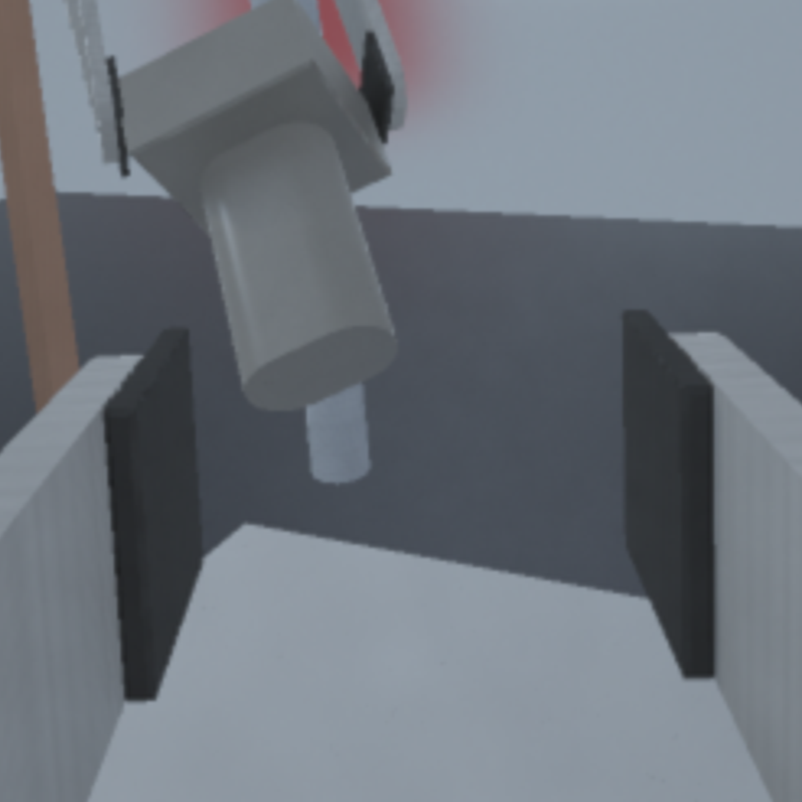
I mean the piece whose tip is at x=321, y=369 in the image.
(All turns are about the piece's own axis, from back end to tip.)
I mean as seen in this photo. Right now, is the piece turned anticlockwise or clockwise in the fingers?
anticlockwise
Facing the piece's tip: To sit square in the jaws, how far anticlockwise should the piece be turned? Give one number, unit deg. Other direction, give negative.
-29
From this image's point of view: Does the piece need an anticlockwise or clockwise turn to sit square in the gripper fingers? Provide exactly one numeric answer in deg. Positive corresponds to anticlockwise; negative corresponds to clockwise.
-29
